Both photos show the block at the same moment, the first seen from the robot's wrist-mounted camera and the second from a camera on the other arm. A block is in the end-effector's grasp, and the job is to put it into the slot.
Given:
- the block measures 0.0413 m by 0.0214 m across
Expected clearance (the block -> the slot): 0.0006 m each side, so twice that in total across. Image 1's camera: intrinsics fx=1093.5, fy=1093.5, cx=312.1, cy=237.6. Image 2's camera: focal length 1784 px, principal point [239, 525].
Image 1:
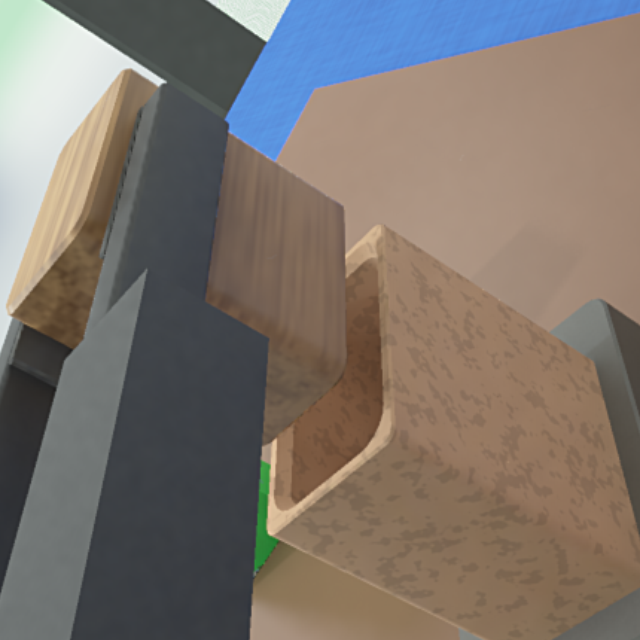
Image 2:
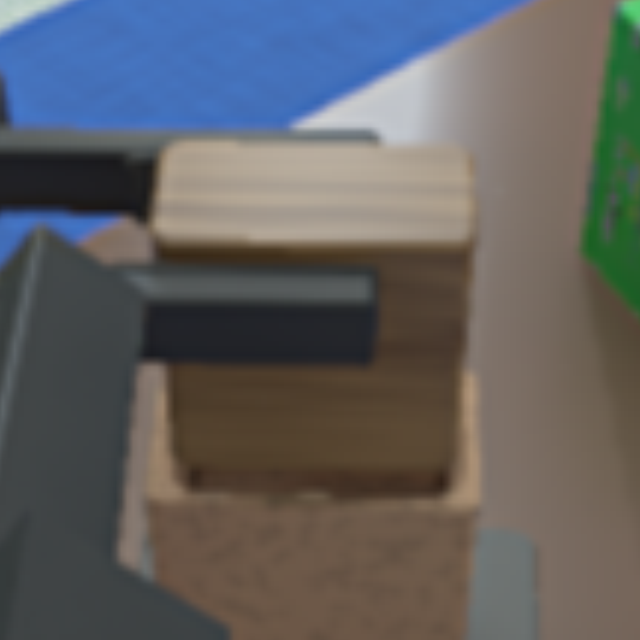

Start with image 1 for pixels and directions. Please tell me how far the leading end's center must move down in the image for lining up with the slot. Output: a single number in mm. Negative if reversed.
+4.8
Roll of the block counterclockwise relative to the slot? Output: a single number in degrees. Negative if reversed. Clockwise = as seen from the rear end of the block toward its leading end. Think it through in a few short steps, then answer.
Across its leading end, its midline runs from [267, 356] to [345, 282]
Matched to the slot, that would run from [268, 355] to [345, 282]
So it's rolled about 0°
=> 0
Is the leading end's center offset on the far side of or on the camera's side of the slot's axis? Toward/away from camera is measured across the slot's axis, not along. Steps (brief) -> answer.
Image 1: leading end at [305, 320], slot at [327, 367]
Image 2: leading end at [314, 420], slot at [314, 434]
Let g be the gap along the axis, d the offset away from image 1's camera, and s the offset downward in image 1
s ≈ -4.8 mm
In image 1 it looks 6.6 mm out along the axis: 0.9 g + 0.44 d + 0.01 s = 6.6
In image 2 it looks 0.1 mm across the axis (right is positive): 0.82 d - 0.57 s = 0.1
Solving: g = 9.0 mm, d = -3.2 mm
=> camera's side
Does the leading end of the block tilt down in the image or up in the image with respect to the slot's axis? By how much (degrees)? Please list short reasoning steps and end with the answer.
Leading end at [305, 320]
30 mm back along its center line: [144, 224]
If it were straight, that would be at [144, 224]
The difference has a component of 0.0 px up in the image
At about 6.84 px/mm, that's 0.0 / 6.84 = 0.0 mm
Its rear end leans asin(0.0 / 30) = 0° that way
=> 0°
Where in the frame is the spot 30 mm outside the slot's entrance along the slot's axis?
[172, 278]
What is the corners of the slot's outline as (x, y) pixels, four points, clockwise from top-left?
[289, 319], [369, 243], [375, 430], [280, 508]
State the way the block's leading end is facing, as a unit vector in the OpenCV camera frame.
[0.79, 0.49, 0.37]
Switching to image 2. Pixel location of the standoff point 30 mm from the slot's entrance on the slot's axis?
[313, 286]
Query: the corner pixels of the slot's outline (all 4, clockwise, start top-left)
[182, 379], [453, 386], [455, 492], [168, 484]
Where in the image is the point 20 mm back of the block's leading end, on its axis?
[314, 320]
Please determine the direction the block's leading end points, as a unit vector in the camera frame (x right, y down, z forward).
[0.03, 0.66, 0.75]
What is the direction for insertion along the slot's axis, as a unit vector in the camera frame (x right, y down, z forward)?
[0.03, 0.66, 0.75]
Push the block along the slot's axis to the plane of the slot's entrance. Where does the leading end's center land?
[315, 461]
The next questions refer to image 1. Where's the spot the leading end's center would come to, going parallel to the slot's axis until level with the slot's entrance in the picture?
[349, 346]
